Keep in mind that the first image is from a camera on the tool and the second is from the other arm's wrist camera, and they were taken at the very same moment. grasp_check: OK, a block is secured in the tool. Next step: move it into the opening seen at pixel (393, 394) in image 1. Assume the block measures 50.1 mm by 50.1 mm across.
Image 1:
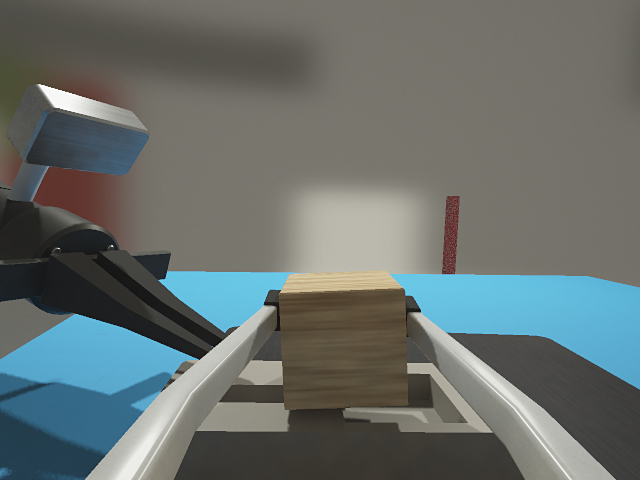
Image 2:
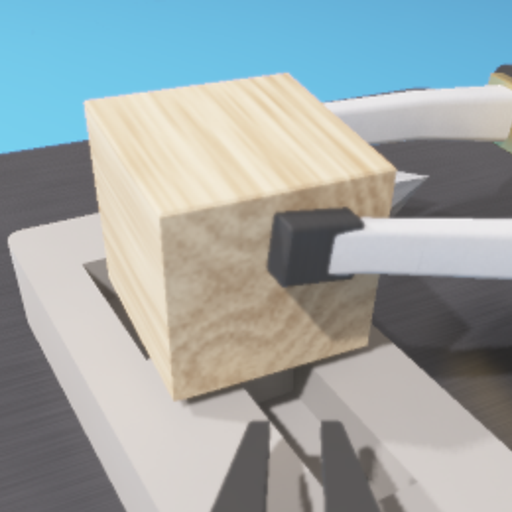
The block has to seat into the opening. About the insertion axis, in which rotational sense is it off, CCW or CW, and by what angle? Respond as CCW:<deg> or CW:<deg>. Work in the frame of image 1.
CW:3.5
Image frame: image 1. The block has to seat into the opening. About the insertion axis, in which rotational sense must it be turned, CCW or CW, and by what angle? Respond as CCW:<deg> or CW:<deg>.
CCW:3.5
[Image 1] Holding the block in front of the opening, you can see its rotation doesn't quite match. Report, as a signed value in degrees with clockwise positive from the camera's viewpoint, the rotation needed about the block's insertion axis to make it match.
-3.5 degrees
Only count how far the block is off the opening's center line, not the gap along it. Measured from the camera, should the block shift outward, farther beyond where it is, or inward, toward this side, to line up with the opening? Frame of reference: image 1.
Outward
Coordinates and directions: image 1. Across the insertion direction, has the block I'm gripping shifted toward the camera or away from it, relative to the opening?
It has shifted toward the camera.
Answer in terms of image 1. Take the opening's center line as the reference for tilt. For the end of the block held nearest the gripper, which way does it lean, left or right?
left
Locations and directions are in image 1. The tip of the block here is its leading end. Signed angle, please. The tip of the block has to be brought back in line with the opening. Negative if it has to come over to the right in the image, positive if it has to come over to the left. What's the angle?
4.4°
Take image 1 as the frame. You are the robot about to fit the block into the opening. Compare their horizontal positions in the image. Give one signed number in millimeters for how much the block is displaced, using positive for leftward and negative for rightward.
+23 mm
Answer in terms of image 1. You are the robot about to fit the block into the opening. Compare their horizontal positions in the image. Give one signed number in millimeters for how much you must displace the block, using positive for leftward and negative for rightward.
-23 mm
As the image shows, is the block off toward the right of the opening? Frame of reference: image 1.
No
